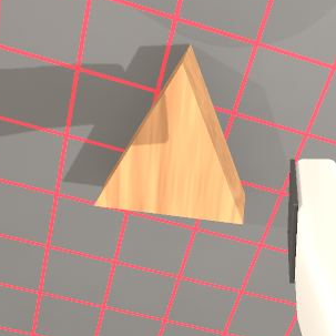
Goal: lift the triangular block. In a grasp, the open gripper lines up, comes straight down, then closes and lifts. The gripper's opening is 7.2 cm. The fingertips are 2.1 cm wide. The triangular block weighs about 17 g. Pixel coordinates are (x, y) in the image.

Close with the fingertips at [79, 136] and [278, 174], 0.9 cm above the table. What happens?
It's held firmly, and lifts cleanly.
